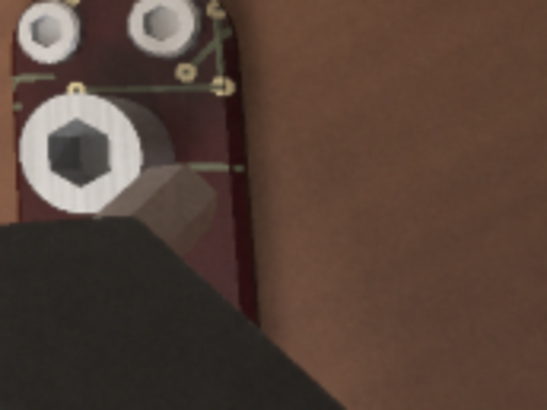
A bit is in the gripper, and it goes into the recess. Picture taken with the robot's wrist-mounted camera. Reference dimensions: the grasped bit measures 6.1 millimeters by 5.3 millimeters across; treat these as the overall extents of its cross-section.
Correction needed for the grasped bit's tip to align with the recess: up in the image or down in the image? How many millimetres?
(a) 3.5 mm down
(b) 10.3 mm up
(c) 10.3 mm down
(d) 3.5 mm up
d
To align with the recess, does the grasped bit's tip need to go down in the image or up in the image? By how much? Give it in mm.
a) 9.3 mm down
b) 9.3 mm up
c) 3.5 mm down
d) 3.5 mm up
d
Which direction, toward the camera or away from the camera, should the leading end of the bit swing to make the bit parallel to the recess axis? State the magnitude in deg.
Away, 3 degrees
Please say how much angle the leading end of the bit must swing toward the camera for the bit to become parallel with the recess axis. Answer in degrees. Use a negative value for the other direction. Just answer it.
-3
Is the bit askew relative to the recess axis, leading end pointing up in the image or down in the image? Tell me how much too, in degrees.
Up, 21 degrees
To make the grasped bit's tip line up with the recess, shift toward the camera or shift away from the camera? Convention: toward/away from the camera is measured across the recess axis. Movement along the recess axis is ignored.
Away
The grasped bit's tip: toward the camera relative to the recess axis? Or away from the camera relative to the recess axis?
Toward
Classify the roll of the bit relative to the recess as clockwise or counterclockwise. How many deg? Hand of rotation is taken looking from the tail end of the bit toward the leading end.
Clockwise, 21 degrees
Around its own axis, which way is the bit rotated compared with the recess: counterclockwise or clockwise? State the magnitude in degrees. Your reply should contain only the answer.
Clockwise, 21 degrees
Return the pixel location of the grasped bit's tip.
[180, 194]
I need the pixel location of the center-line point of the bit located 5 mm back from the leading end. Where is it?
[156, 218]
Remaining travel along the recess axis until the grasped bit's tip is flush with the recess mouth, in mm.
14.7 mm
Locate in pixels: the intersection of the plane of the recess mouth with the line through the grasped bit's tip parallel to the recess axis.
[242, 194]
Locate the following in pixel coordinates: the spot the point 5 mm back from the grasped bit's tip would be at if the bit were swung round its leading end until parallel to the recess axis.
[156, 195]
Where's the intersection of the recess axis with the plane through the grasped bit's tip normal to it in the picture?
[7, 149]
